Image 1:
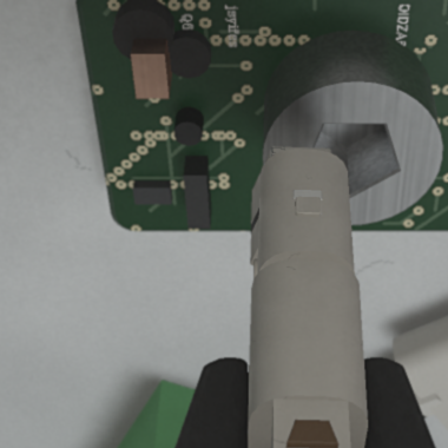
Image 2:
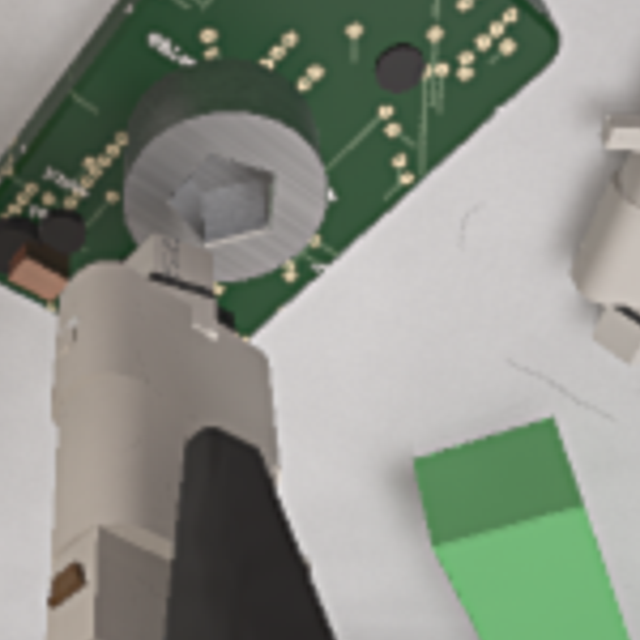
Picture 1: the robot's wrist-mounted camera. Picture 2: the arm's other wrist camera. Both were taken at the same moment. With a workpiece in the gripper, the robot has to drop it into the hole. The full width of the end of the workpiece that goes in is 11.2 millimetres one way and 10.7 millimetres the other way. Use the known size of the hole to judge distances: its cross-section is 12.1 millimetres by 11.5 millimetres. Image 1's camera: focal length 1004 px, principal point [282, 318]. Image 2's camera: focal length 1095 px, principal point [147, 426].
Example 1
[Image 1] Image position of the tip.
[298, 177]

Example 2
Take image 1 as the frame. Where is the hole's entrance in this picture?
[352, 158]

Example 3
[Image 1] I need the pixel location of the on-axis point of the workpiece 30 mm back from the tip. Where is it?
[302, 366]

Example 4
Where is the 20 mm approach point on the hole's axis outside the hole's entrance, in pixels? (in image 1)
[360, 266]

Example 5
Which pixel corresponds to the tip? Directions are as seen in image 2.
[166, 272]

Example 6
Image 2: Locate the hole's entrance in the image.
[224, 202]

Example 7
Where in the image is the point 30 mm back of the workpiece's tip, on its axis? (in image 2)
[170, 478]

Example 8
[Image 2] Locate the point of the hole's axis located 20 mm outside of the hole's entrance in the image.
[234, 320]

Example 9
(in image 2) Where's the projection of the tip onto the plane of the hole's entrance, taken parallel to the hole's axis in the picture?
[165, 230]

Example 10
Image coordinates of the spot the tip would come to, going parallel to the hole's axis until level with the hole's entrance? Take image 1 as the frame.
[298, 138]

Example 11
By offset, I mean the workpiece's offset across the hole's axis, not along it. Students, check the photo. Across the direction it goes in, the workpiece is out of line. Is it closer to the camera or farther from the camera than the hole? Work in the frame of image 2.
Farther

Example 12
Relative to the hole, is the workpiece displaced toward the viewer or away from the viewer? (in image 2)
Away from the viewer

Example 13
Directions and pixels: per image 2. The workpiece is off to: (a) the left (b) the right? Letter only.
a
